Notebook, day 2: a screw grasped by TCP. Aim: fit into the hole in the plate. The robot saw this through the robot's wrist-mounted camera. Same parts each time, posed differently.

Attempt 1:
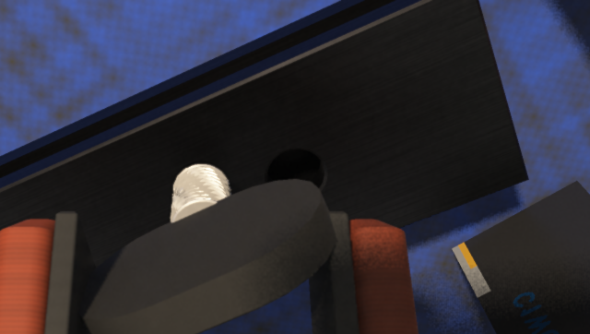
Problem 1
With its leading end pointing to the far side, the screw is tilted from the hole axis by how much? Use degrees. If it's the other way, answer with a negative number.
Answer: +9
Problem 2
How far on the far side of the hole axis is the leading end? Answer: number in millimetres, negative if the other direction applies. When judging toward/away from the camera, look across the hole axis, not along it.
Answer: -3
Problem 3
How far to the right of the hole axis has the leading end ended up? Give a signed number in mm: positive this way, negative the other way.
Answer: -13
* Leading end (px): [202, 190]

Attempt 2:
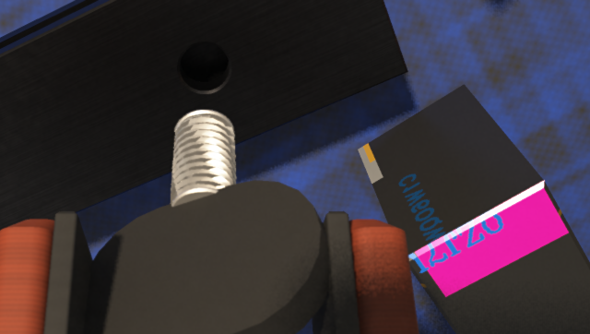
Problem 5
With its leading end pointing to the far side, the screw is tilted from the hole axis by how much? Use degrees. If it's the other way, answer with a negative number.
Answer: -17
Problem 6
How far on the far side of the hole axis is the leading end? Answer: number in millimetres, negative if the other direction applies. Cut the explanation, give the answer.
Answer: -2
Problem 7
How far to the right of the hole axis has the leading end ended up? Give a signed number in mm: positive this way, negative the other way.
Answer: 0
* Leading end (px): [204, 131]

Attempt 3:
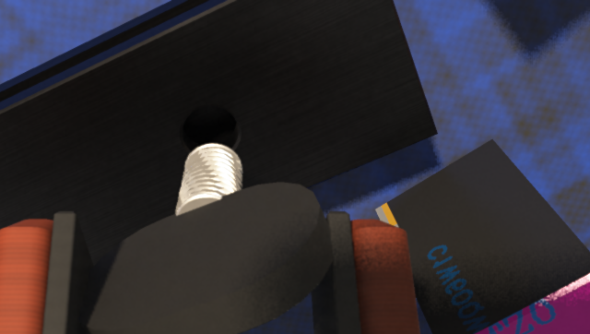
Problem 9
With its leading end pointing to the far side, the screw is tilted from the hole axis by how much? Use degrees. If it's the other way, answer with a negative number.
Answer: +1
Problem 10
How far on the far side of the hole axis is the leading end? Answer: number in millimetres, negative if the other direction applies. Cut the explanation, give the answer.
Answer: 0
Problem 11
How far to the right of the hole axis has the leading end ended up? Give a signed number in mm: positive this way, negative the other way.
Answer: 0
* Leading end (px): [214, 168]

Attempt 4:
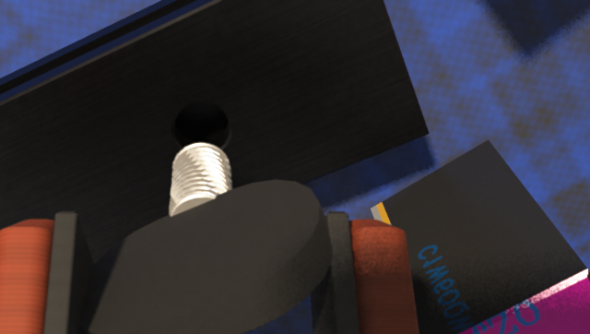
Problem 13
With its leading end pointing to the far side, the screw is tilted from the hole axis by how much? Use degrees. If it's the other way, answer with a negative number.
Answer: 0
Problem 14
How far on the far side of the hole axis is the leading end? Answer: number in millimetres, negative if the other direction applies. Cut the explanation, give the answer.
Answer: 0
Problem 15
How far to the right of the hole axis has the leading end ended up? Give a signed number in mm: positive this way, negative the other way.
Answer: 0
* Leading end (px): [201, 167]
